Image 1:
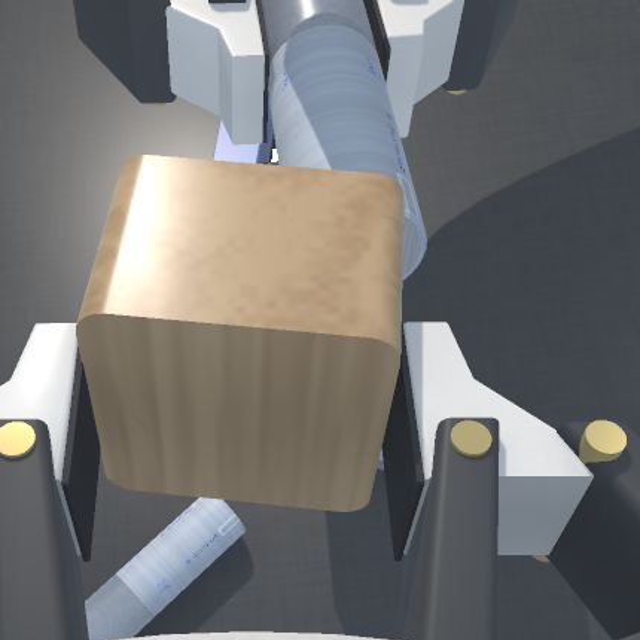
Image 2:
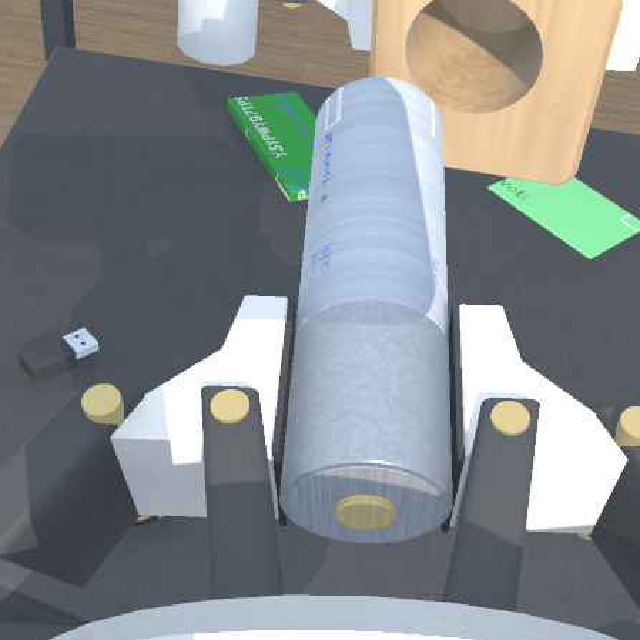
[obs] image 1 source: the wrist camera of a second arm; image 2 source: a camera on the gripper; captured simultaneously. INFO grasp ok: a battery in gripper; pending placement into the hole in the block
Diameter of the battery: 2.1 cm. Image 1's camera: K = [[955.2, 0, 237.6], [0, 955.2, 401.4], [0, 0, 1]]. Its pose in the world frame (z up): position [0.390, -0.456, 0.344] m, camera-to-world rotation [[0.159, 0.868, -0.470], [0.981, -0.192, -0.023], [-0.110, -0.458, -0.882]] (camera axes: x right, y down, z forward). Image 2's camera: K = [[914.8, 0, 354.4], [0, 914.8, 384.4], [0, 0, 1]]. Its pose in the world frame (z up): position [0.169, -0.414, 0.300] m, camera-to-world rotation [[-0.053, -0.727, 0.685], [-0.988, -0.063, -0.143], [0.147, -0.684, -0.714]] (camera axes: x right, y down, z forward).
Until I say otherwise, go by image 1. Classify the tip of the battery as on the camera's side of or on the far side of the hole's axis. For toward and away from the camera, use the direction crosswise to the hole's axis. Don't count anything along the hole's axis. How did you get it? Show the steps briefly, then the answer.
Image 1: tip at [360, 253], hole at [273, 241]
Image 2: tip at [379, 129], hole at [472, 55]
Let g be the gap along the axis, d the offset away from image 1's camera, and s the offset to the right in image 1
s ≈ 13.0 mm
In image 1 it looks -0.1 mm out along the axis: 0.7 g - 0.71 d + 0.05 s = -0.1
In image 2 it looks 14.6 mm out along the axis: 0.56 g + 0.82 d + 0.08 s = 14.6
Solving: g = 9.3 mm, d = 10.2 mm
Final answer: far side

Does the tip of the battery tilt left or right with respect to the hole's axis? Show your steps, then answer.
Tip at [360, 253]
50 mm back along its center line: [320, 64]
If it were straight, that would be at [371, 63]
The difference has a component of 50.6 px left
At about 5.37 px/mm, that's 50.6 / 5.37 = 9.4 mm
Its rear end leans asin(9.4 / 50) = 11° that way, so its tip points right
Final answer: right

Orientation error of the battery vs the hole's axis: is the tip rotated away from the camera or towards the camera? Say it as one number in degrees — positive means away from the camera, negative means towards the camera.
0
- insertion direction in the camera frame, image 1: [-0.12, 0.80, -0.58]
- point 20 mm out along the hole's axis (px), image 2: [452, 133]
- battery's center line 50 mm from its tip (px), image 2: [370, 373]
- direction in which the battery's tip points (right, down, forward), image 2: [0.04, -0.81, 0.58]
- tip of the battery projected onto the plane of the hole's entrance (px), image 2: [390, 95]
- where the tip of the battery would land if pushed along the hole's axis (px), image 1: [357, 297]

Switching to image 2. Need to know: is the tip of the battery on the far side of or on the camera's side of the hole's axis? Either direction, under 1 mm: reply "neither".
far side

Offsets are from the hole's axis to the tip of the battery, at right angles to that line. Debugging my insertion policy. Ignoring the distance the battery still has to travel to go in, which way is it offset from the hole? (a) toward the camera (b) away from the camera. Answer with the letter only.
b

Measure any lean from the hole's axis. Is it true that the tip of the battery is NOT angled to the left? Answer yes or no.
no

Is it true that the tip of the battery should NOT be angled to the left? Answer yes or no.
yes
